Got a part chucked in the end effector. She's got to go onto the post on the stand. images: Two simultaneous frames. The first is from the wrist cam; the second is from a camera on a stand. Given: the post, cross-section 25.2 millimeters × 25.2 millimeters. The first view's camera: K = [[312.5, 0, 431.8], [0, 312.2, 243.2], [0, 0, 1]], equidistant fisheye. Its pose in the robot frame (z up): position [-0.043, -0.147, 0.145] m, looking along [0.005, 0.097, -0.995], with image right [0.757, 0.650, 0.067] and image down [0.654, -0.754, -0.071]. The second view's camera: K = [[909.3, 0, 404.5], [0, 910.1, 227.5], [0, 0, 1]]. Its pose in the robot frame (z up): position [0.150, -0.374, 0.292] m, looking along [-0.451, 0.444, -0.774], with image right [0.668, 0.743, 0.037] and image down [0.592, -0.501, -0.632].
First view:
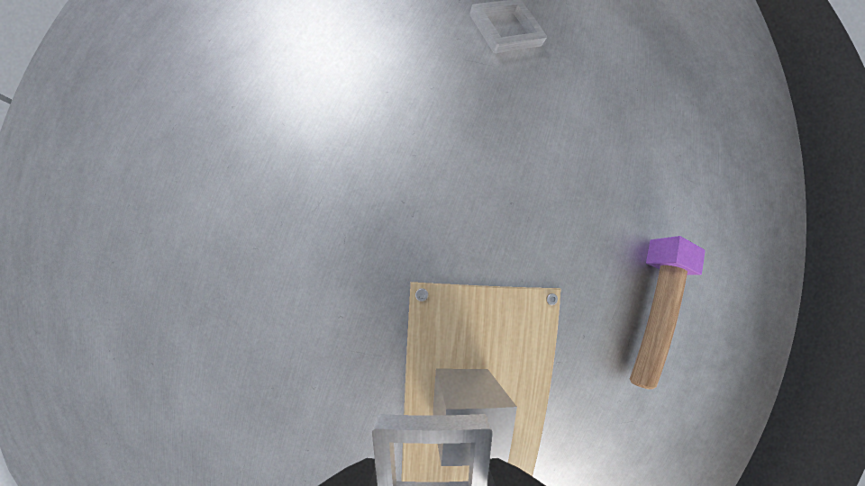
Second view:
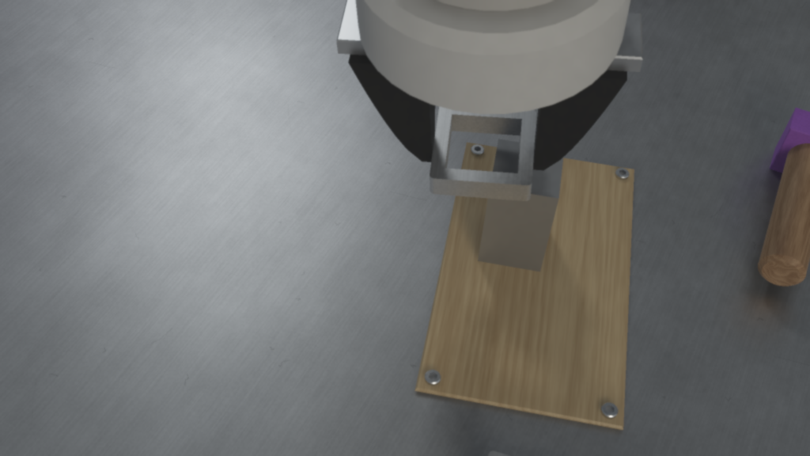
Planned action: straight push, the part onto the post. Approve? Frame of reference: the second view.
Not yet. Tilt the part's back end 4° to the right and 4° away from the viewer, pivoting on its leading end. Twist it 4° clockwise, as seen from its back end. Move the part 17 mm to the right and 5 mm away from the viewer. Then guide it straight on.
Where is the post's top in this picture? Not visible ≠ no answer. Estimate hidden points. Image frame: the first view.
[478, 438]
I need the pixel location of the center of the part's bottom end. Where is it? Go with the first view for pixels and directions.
[432, 456]
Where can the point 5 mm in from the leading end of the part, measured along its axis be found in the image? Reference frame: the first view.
[432, 465]
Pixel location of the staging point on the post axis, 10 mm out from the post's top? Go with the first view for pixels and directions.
[484, 453]
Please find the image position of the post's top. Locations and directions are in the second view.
[527, 167]
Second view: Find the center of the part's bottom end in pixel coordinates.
[483, 159]
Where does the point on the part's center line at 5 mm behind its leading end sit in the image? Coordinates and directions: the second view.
[483, 150]
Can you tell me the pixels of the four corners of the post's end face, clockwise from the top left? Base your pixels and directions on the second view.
[498, 138], [564, 149], [558, 198], [489, 187]
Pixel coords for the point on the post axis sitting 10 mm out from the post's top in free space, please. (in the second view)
[531, 149]
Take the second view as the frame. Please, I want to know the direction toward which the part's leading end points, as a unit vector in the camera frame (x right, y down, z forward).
[0.04, 0.58, 0.81]
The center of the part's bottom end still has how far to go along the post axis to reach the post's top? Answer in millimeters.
5 mm
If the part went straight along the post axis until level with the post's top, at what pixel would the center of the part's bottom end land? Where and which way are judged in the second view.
[481, 169]
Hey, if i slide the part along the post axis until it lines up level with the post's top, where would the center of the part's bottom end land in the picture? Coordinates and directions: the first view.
[431, 448]
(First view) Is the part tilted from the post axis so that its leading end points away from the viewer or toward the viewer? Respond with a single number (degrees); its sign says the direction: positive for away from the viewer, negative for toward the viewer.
-3
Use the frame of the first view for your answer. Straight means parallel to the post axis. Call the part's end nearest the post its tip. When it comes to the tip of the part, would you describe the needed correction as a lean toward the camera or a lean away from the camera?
Away
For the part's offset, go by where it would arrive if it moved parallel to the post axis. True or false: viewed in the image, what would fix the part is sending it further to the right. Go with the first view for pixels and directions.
True
